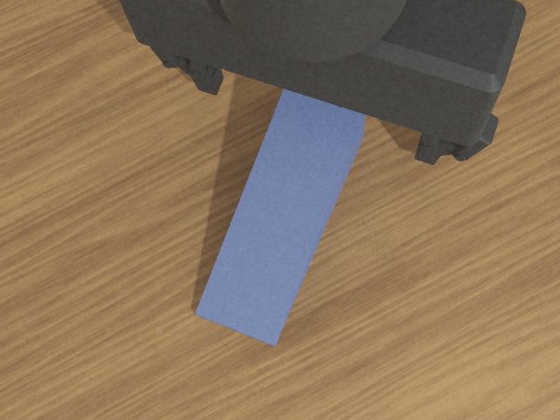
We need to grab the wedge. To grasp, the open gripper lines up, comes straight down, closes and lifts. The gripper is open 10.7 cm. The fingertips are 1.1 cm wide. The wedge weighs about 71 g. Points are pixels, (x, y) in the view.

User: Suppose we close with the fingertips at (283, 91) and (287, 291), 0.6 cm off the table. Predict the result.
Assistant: A finger hits the wedge on the way in.
